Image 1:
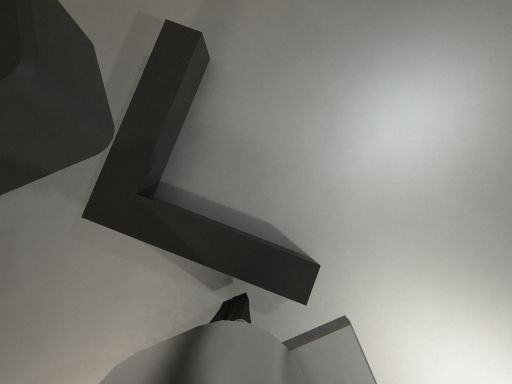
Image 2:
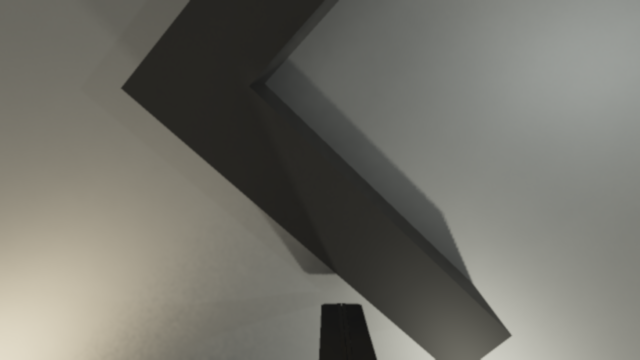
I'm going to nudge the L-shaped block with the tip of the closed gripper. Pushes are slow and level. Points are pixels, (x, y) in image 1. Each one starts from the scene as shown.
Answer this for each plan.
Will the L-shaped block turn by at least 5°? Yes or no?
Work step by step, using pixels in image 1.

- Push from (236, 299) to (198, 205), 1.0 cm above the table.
Center of mass: (184, 183)
Looking along the push, its line passes 0.2 cm right of the center of mass.
The fingertip meets that side 44° from head-on, so it slides along it, and the force ends up right of the center of mass.
That turns it counterclockwise.
Answer: Yes

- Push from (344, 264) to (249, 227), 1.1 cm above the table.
Center of mass: (184, 183)
Looking along the push, its line passes 1.2 cm left of the center of mass.
The fingertip meets that side 63° from head-on, so it slides along it, and the force ends up near the center of mass.
Answer: No
